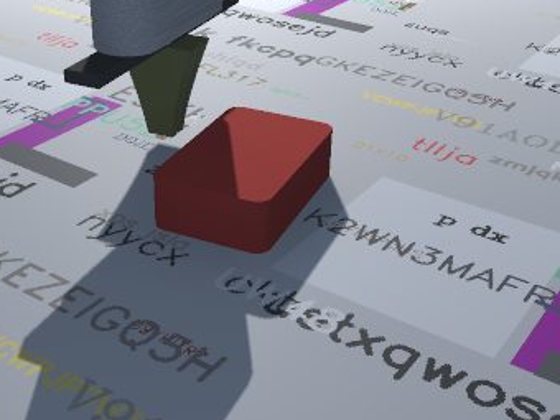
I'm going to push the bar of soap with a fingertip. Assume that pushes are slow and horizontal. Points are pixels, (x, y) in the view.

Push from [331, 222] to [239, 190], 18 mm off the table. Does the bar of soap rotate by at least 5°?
Yes.
